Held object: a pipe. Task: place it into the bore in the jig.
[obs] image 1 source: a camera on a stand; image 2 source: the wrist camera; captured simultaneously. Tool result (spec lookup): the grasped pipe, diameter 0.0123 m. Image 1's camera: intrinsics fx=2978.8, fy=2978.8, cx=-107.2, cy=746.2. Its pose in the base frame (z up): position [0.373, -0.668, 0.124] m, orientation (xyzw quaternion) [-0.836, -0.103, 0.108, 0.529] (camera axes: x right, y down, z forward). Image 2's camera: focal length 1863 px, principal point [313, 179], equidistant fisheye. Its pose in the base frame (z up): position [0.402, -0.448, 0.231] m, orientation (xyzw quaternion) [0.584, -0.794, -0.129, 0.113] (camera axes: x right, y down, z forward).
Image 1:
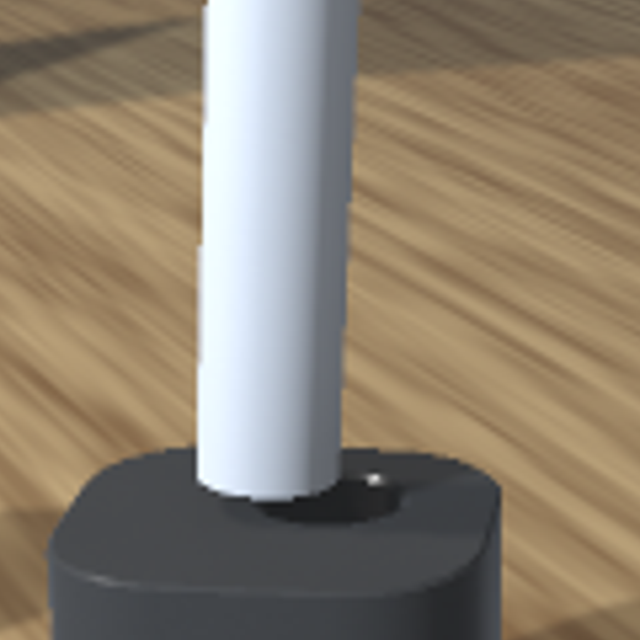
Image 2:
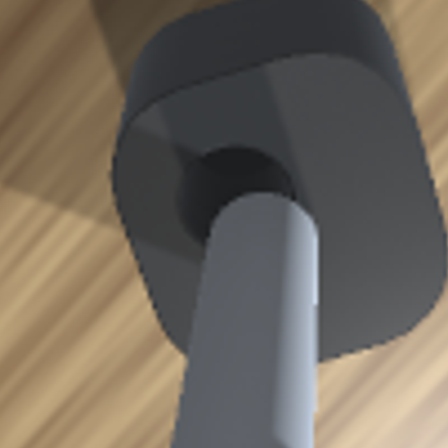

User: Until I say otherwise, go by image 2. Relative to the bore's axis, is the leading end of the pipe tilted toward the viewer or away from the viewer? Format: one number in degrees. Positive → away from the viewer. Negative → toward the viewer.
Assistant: 2

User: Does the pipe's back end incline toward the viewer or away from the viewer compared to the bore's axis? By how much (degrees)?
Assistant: Toward, 2 deg

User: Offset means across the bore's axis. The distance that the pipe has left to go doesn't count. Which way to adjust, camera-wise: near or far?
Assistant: Near.

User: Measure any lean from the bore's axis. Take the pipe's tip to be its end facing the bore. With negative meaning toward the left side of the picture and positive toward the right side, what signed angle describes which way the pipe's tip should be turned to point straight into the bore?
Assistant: -2°

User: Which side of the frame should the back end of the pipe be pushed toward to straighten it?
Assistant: Right

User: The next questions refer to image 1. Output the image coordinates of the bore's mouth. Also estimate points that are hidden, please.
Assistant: [330, 497]

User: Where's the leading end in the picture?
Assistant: [267, 474]

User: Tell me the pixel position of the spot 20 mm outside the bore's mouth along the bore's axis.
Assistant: [327, 275]

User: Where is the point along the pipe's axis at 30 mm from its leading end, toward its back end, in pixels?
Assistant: [278, 131]

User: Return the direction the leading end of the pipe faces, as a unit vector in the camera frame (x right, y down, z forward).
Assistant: [0.02, 0.91, 0.41]

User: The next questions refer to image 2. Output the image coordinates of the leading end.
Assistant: [263, 244]

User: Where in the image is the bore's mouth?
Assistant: [235, 200]

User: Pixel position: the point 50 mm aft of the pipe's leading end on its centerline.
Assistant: [244, 435]

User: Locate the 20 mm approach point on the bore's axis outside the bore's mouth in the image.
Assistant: [233, 267]

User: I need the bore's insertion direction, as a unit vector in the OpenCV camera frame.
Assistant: [-0.03, -0.34, 0.94]

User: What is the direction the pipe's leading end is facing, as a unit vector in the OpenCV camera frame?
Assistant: [0.01, -0.30, 0.95]

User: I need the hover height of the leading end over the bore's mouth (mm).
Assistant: 2.6 mm

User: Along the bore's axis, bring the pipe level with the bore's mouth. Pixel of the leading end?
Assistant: [263, 236]

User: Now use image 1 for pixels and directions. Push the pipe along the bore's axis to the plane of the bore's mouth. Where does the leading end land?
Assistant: [267, 502]

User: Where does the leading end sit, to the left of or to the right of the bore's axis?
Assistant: Left

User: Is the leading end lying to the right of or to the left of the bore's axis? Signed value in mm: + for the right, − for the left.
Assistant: -5.4

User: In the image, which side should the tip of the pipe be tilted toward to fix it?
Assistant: Right

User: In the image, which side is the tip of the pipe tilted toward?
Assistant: Left
